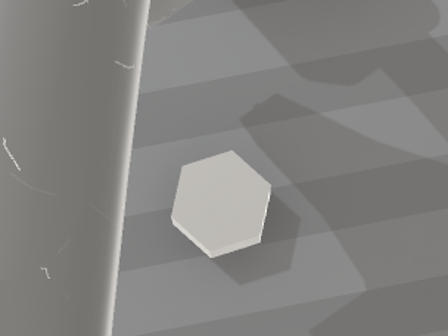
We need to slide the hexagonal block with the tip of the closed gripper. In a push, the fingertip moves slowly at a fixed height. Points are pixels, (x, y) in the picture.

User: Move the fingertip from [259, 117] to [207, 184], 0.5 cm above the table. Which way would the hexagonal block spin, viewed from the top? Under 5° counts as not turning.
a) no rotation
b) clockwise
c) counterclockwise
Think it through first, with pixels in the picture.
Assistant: In the picture, it goes mostly down.
The center of mass is at [221, 204].
The push's line passes left of the center of mass.
Pushing down, left of the center of mass, turns it counterclockwise.
Answer: c
